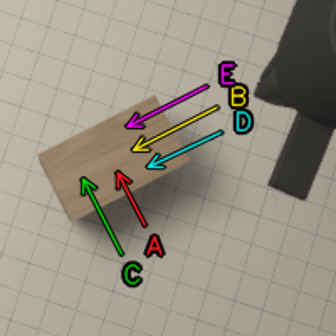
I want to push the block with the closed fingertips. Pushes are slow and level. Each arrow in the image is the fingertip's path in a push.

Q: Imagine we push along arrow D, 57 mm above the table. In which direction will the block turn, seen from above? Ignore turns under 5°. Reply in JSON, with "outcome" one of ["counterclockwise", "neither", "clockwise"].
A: {"outcome": "clockwise"}
